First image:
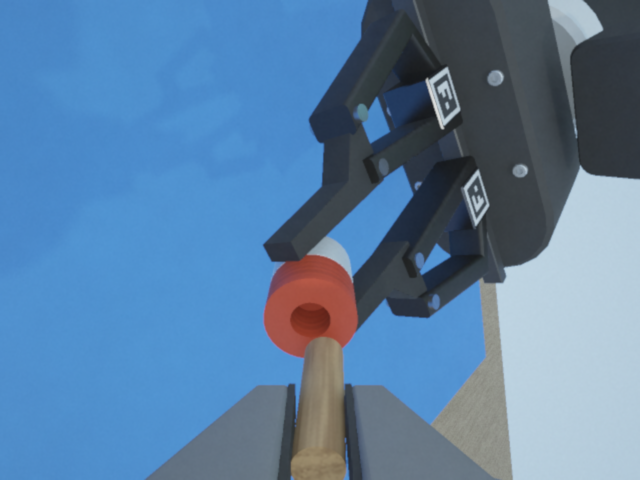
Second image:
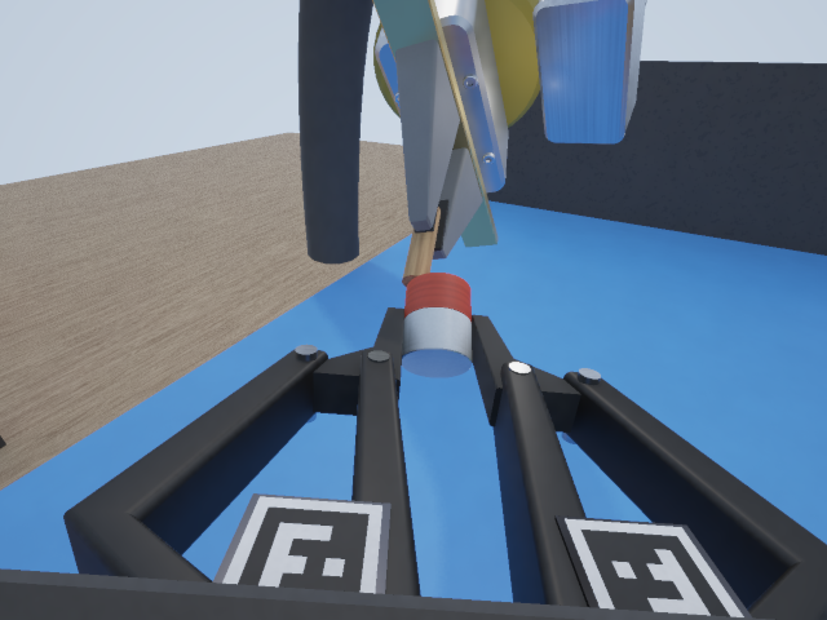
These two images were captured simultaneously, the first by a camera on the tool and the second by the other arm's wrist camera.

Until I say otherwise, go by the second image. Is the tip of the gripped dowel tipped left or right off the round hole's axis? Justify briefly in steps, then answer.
Tip at (414, 283)
20 mm back along its center line: (424, 234)
If it were straight, that would be at (418, 234)
The difference has a component of 6.3 px right
At about 3.0 px/mm, that's 6.3 / 3.0 = 2.1 mm
Its rear end leans asin(2.1 / 20) = 6° that way, so its tip points left
=> Left

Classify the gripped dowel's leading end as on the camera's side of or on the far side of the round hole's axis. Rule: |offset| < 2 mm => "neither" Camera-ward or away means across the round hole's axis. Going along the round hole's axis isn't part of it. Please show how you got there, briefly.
The second image: tip at (414, 283), round hole at (438, 291)
The first image: tip at (323, 354), round hole at (310, 320)
Let g be the gap along the axis, d the offset away from the second image's camera, and s the offset to the right in the second image
s ≈ -7.4 mm
In the second image it looks 2.3 mm out along the axis: 0.83 g - 0.56 d - 0.02 s = 2.3
In the first image it looks 3.2 mm across the axis (right is positive): -0.93 d - 0.38 s = 3.2
Solving: g = 2.3 mm, d = -0.4 mm
=> neither
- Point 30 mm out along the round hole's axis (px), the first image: (305, 433)
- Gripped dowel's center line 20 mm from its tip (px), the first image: (320, 418)
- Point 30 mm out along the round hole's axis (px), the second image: (440, 218)
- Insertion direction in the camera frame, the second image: [-0.06, 0.85, -0.52]
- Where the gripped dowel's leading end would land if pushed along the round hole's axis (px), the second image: (414, 289)
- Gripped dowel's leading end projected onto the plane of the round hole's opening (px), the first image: (323, 347)

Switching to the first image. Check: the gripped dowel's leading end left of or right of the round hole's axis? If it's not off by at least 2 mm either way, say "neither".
Right
